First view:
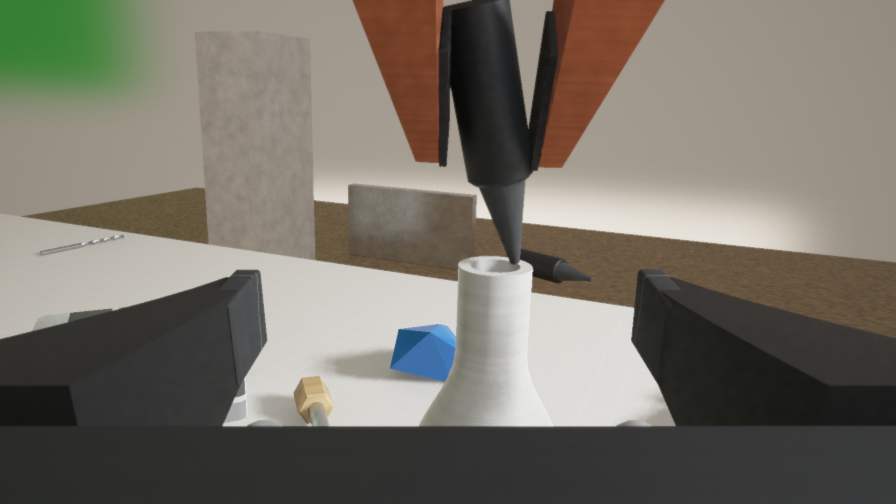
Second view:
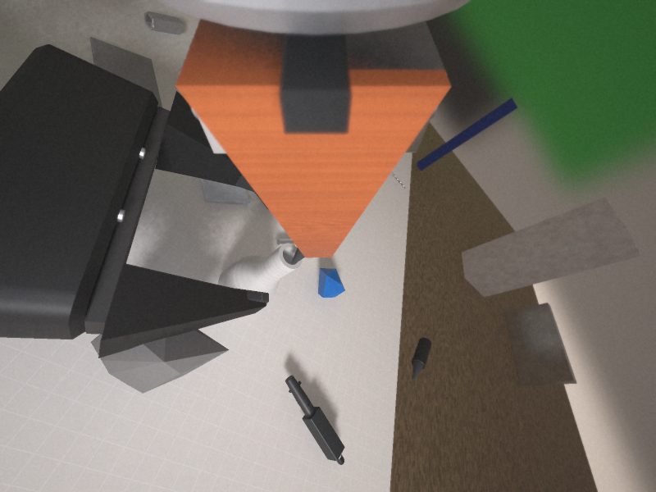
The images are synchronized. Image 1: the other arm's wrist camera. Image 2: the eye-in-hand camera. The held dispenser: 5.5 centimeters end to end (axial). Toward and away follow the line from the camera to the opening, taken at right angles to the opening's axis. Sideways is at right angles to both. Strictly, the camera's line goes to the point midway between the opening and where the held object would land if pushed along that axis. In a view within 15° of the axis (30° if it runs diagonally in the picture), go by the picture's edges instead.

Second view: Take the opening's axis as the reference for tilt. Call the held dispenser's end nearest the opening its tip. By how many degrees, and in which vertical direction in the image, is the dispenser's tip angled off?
13° down
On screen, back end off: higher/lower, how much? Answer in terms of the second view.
Higher, 13°
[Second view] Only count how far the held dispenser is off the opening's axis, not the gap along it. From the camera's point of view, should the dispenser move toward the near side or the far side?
Toward the far side.
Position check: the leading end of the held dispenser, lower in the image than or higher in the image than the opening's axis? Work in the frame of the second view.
lower
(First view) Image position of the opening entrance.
(495, 265)
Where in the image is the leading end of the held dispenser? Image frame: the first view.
(515, 262)
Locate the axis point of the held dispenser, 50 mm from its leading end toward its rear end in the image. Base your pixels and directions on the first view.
(476, 28)
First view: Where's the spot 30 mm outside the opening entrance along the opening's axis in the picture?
(502, 127)
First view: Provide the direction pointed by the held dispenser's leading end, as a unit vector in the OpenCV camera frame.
[0.19, 0.92, 0.34]
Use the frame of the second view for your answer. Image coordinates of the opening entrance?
(290, 255)
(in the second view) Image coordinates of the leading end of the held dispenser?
(293, 262)
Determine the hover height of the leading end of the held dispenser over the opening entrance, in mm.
0.5 mm
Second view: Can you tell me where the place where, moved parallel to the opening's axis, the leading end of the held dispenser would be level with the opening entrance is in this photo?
(292, 263)
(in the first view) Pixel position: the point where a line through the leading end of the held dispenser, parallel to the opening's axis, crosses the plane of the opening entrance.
(514, 264)
